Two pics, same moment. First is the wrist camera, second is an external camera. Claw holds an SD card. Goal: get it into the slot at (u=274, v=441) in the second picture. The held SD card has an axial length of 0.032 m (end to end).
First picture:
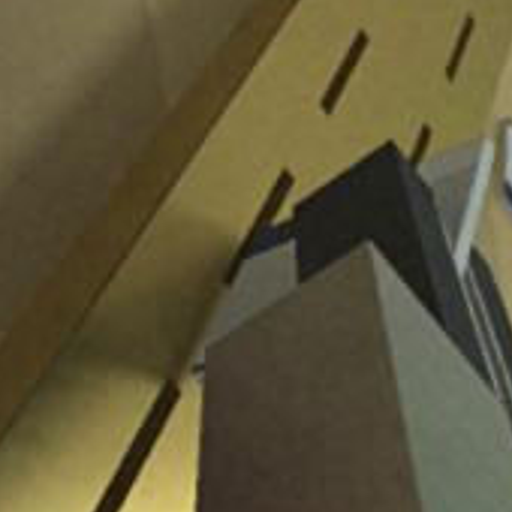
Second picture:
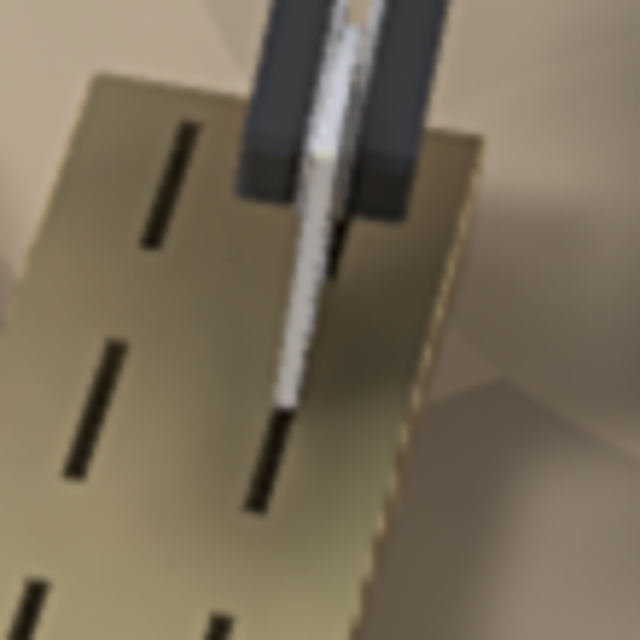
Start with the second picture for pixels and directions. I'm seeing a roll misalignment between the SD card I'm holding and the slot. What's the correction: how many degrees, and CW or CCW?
3° CW
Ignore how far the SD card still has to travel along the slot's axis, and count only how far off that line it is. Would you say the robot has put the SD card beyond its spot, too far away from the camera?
Yes
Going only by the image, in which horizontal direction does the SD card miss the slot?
Rightward
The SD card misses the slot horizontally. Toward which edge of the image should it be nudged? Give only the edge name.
left
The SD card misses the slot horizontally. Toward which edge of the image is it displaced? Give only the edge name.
right
